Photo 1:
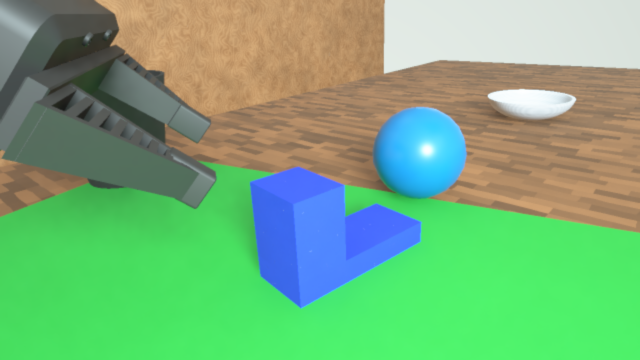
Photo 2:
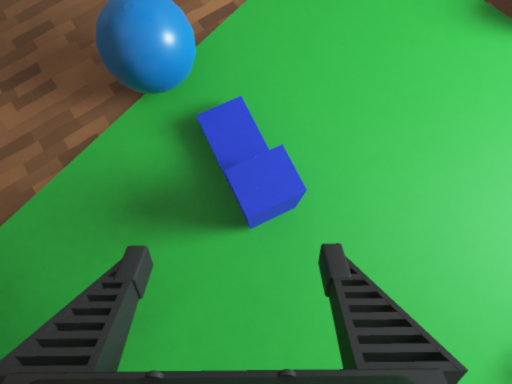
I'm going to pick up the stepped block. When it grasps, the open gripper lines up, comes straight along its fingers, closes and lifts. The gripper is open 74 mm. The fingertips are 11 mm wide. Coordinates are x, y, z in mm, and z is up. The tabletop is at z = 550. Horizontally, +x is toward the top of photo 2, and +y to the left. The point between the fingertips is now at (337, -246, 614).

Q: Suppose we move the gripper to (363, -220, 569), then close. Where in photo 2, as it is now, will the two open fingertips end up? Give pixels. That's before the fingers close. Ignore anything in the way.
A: (136, 213) and (260, 212)

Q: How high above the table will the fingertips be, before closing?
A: 19 mm

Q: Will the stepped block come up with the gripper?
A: No.

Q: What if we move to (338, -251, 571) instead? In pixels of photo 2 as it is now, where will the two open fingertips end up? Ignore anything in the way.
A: (184, 255) and (313, 253)

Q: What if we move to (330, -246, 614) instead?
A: (149, 272) and (320, 270)
